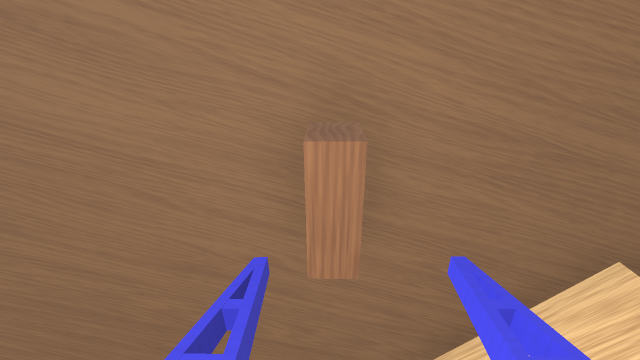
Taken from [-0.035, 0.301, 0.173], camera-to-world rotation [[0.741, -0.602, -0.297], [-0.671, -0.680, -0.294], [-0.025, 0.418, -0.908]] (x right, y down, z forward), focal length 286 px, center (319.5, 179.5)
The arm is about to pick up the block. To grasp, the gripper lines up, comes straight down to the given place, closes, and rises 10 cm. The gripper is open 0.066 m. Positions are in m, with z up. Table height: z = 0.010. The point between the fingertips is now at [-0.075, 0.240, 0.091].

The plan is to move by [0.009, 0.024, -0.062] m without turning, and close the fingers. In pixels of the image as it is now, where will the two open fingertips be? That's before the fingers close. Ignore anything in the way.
[269, 149] and [394, 147]

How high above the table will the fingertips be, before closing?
0.018 m

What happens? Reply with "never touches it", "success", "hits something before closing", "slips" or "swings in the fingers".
success
